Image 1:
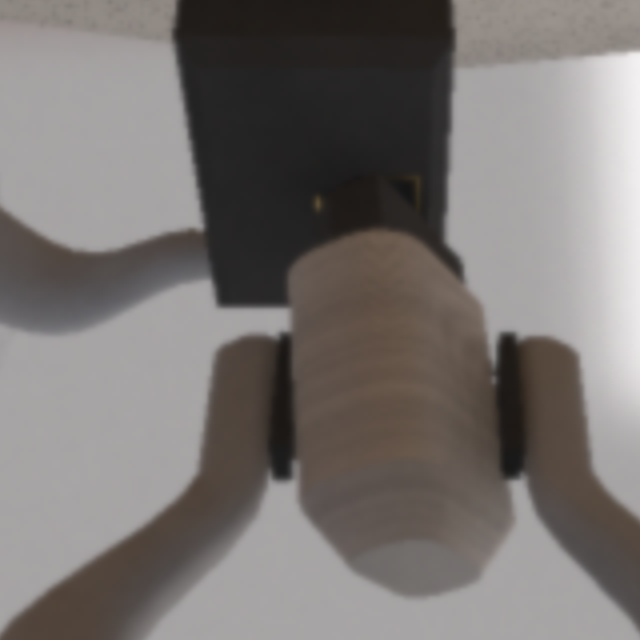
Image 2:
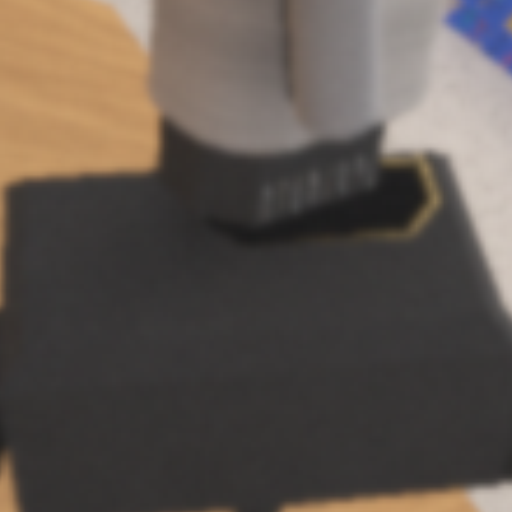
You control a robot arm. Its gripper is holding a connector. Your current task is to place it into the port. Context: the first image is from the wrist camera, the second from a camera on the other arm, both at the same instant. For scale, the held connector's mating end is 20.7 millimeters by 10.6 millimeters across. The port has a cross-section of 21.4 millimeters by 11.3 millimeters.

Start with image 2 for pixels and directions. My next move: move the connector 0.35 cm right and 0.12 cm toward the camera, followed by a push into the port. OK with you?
No. Swing the connector's back end 6 deg left and 5 deg toward the camera, pivoting on its tip. Twist it 31 deg clockwise, as seen from its back end. Then make that move, and slide it straight in.
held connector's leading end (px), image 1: (383, 232)
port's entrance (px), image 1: (369, 242)
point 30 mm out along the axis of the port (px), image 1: (371, 447)
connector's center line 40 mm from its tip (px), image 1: (414, 543)
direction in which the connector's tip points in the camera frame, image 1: [-0.14, -0.83, 0.55]
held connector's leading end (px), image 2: (280, 180)
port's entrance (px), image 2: (318, 201)
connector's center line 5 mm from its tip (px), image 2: (286, 133)
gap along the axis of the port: 0.14 cm
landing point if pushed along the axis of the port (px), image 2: (280, 193)
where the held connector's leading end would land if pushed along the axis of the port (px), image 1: (382, 223)
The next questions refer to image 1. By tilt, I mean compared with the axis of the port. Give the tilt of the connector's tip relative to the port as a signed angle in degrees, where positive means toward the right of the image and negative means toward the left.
-4°
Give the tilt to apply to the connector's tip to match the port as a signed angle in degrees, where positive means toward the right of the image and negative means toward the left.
+4°
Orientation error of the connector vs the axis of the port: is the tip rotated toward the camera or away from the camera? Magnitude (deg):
toward, 6 deg
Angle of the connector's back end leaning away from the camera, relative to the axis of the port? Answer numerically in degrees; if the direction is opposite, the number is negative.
+6
